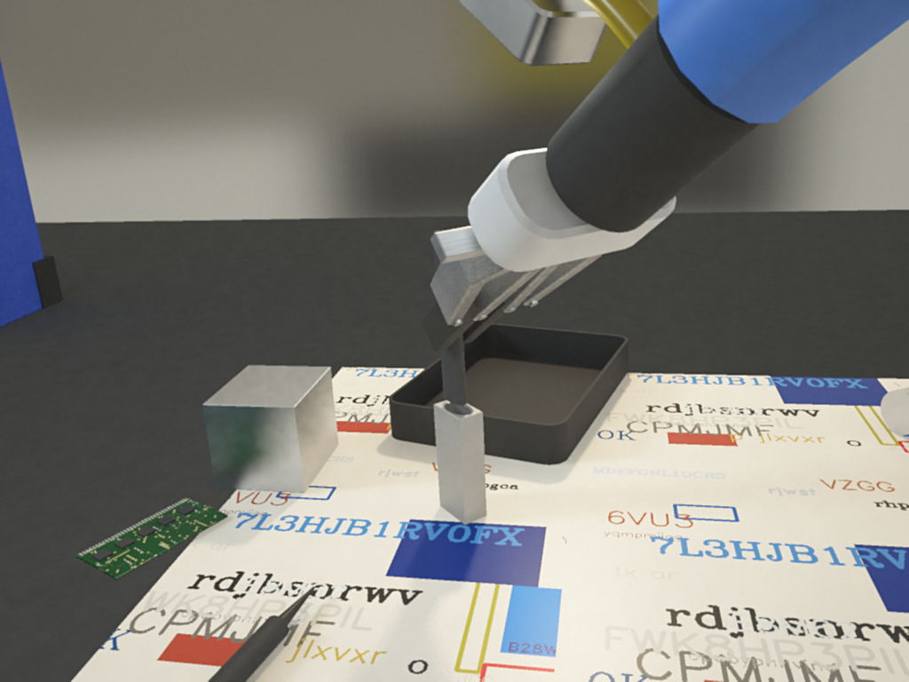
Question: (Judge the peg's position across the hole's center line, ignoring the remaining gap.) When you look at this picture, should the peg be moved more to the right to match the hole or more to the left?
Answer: right
